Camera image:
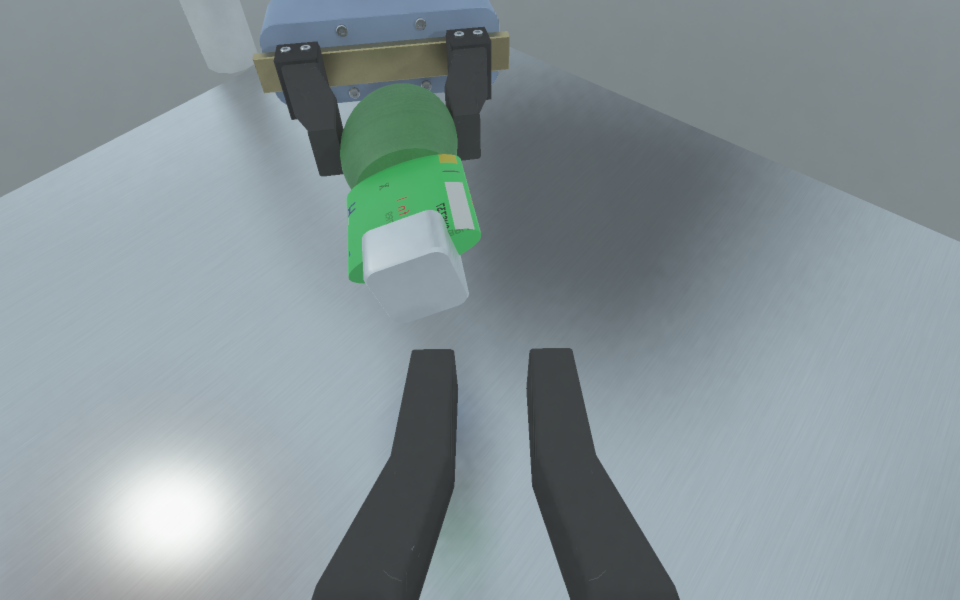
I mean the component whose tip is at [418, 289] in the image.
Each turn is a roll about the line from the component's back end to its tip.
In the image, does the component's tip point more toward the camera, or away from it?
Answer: toward
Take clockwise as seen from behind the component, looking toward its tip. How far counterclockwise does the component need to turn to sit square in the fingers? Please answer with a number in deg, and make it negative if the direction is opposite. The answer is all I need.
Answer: 16
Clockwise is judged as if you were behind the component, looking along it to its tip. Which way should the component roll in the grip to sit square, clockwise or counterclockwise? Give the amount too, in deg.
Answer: 16° counterclockwise
